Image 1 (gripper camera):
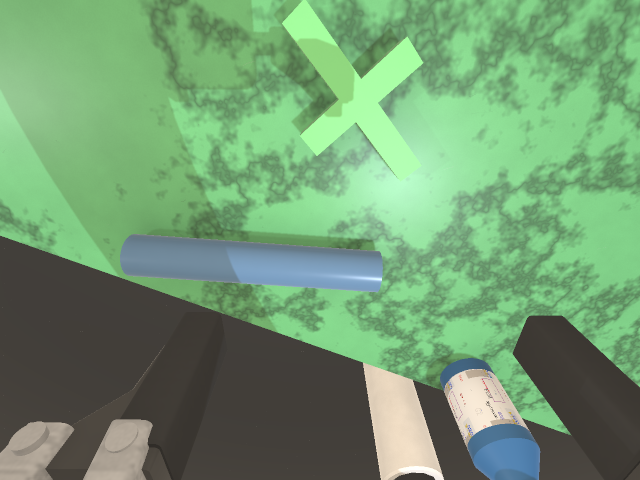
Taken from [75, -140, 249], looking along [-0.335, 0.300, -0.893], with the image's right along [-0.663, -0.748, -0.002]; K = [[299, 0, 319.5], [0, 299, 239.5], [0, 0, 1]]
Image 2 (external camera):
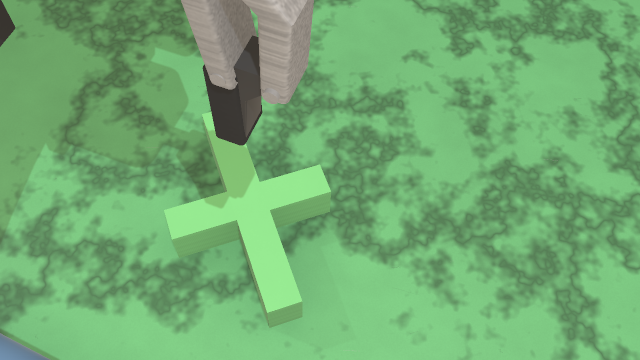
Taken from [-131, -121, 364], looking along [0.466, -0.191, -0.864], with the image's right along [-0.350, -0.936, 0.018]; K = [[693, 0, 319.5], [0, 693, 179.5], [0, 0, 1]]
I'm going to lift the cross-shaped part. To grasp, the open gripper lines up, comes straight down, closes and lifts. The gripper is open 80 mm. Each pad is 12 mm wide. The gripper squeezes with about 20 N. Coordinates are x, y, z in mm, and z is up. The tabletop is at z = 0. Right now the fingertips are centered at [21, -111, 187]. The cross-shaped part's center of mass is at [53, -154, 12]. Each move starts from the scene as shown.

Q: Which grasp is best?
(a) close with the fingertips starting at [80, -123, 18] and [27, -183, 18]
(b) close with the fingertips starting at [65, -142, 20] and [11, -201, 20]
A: (a)

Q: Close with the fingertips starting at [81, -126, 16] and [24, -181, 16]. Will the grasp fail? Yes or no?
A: No

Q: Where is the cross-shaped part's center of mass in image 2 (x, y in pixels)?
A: [249, 210]

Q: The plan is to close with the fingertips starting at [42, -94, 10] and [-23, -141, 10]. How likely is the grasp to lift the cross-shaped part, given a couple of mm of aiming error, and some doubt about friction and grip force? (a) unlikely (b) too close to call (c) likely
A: a

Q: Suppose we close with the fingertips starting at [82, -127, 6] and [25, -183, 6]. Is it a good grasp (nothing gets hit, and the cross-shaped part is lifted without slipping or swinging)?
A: Yes

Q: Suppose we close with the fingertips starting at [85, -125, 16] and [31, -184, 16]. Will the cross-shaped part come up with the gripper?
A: Yes.

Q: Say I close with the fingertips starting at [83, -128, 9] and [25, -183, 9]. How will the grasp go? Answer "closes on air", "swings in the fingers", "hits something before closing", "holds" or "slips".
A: holds

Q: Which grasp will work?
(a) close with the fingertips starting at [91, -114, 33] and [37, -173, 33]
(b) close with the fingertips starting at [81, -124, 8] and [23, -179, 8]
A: (b)

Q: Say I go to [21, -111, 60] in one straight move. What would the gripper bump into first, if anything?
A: Nothing

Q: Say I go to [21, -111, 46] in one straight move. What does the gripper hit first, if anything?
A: Nothing
